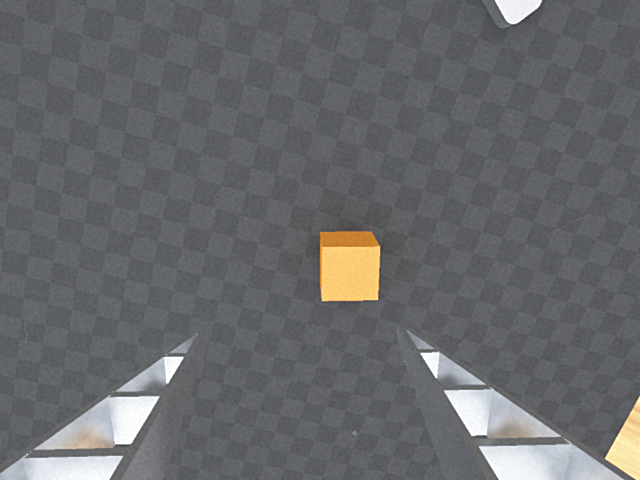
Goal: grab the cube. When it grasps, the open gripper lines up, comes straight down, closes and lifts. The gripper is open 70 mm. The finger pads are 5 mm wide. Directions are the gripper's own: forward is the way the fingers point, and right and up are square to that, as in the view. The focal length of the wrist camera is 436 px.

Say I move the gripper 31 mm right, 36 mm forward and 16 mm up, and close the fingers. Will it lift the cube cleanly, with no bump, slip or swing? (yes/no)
yes

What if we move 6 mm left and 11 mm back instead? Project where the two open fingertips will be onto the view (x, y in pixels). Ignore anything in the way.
[183, 349] and [385, 345]

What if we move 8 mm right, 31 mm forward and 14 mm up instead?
[240, 268] and [402, 266]

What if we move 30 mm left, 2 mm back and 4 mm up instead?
[121, 328] and [316, 325]

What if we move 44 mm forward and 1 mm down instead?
[227, 289] and [377, 288]

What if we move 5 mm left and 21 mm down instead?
[198, 383] and [380, 380]
